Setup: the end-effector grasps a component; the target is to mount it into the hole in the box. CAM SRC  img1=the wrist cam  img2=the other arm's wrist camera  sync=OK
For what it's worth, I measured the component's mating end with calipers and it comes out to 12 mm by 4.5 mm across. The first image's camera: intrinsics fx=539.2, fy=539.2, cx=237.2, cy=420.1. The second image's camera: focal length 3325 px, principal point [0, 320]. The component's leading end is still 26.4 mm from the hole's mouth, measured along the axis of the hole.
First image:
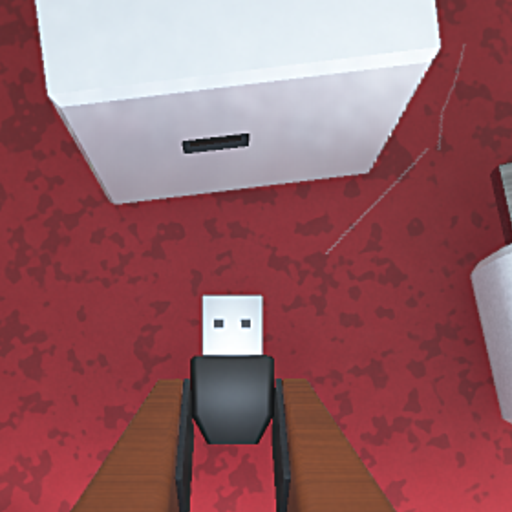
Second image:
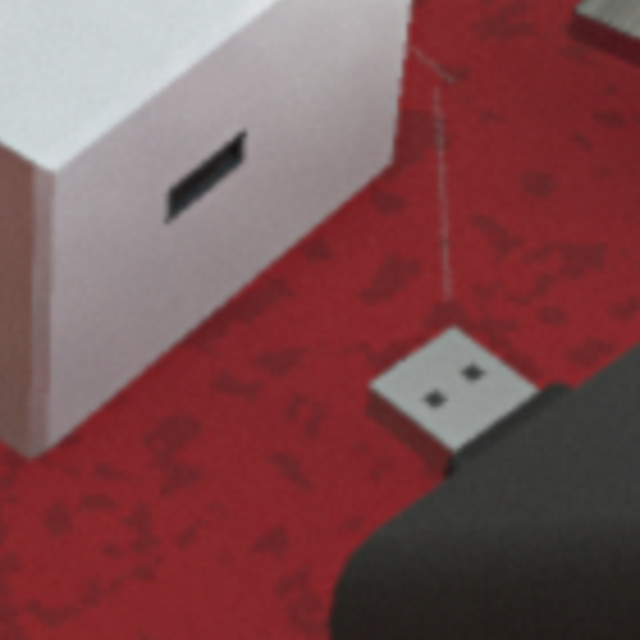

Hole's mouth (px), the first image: [216, 143]
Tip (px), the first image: [232, 297]
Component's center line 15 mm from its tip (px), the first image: [232, 371]
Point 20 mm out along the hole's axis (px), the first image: [229, 251]
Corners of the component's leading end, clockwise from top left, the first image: [201, 294], [262, 294], [261, 299], [203, 299]
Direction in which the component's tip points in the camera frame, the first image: [0.00, -1.00, -0.02]
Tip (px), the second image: [408, 369]
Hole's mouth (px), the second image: [206, 176]
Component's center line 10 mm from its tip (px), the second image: [483, 426]
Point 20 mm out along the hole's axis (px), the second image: [366, 271]
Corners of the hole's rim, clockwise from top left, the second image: [167, 190], [246, 127], [243, 163], [165, 226]
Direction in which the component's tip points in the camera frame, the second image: [-0.66, -0.55, 0.52]
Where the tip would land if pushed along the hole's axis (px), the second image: [199, 243]
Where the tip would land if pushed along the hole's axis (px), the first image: [215, 166]
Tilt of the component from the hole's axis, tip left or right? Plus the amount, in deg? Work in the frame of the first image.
Right, 7.0°
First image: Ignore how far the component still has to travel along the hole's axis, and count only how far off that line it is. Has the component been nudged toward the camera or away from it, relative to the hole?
Away from it
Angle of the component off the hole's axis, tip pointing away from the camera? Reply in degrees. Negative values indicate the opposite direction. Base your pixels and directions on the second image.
4.2
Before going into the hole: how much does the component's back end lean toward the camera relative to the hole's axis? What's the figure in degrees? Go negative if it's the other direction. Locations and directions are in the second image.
4.2
